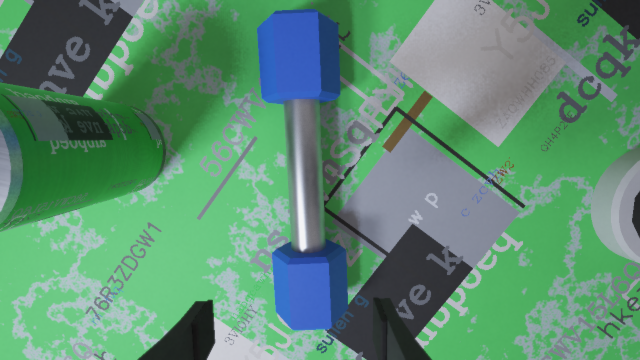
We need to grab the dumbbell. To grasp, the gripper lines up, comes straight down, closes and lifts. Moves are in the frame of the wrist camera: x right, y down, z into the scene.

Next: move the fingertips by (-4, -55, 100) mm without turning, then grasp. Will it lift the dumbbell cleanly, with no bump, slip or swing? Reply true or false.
true

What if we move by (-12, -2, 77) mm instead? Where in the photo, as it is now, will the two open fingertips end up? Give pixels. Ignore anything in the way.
(235, 263) and (333, 262)

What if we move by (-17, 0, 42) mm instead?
(207, 284) and (325, 283)

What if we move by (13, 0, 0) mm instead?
(249, 320) and (407, 318)

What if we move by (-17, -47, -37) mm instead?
(105, 204) and (332, 201)

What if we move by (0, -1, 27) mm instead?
(233, 292) and (363, 291)

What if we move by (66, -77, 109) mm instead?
(356, 147) and (439, 146)

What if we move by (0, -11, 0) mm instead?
(214, 292) and (372, 289)
